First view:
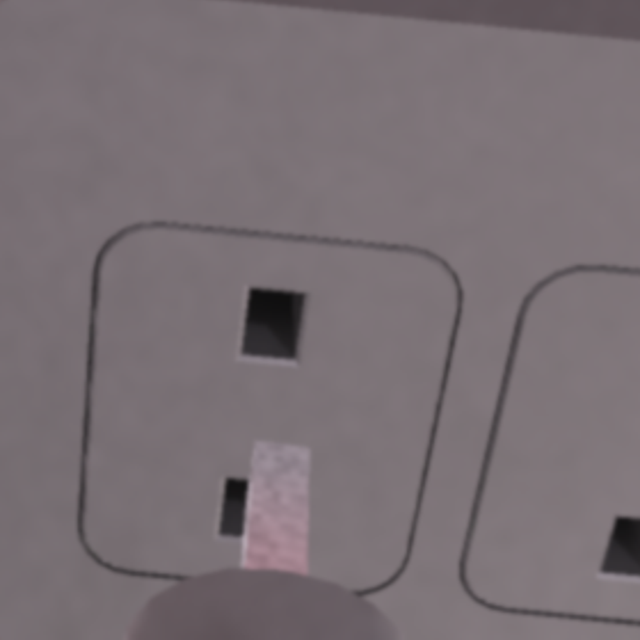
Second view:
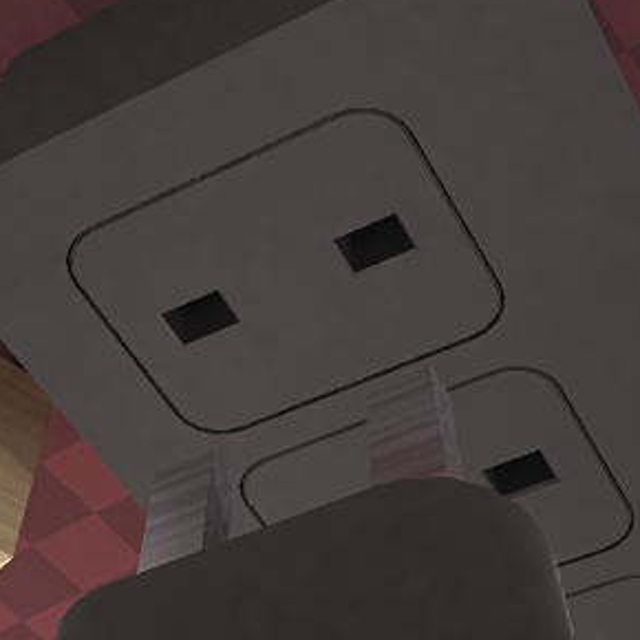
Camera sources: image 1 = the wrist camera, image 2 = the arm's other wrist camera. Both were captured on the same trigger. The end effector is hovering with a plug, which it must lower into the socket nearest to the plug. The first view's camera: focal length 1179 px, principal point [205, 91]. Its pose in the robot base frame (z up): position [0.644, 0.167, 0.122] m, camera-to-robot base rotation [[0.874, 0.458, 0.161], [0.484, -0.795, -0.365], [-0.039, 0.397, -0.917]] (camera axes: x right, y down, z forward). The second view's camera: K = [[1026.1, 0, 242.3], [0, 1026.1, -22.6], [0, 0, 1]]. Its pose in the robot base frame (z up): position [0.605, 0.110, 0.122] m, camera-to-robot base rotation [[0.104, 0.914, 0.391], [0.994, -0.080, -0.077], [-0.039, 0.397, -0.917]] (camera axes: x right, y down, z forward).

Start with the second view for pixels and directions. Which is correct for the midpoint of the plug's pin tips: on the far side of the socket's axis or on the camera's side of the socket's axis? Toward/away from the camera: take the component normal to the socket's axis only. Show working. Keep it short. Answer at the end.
The second view: tip at [298, 431], socket at [285, 284]
The first view: tip at [261, 582], socket at [259, 423]
Let g be the gap along the axis, d the offset away from the second view's camera, and s the offset to the right in the second view
s ≈ 1.2 mm
In the second view it looks 12.9 mm out along the axis: 0.64 g + 0.77 d - 0.01 s = 12.9
In the first view it looks 0.1 mm across the axis (right is positive): 0.82 d + 0.57 s = 0.1
Solving: g = 21.0 mm, d = -0.7 mm
Answer: Camera's side
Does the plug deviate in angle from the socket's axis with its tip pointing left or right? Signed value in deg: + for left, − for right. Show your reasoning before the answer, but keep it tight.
Tip at [298, 431]
10 mm back along its center line: [296, 524]
If it were straight, that would be at [300, 528]
The difference has a component of 3.2 px left
At about 12.15 px/mm, that's 3.2 / 12.15 = 0.3 mm
Its rear end leans asin(0.3 / 10) = 2° that way, so its tip points right
Answer: -2
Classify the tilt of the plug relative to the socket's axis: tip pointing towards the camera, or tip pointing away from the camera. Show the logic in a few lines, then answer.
If it were straight, the plug would be seen about 47° from end-on
It's seen about 44° from end-on
Its rear end leans 47 - 44 = 3° towards the camera, so its tip points away from the camera
Answer: Away
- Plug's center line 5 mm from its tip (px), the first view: [258, 634]
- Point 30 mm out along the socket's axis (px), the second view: [285, 524]
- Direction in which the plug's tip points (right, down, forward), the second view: [0.07, -0.35, 0.93]
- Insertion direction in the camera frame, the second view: [0.04, -0.40, 0.92]
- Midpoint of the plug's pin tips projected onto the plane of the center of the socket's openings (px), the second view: [296, 279]
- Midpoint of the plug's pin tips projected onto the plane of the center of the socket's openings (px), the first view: [260, 410]
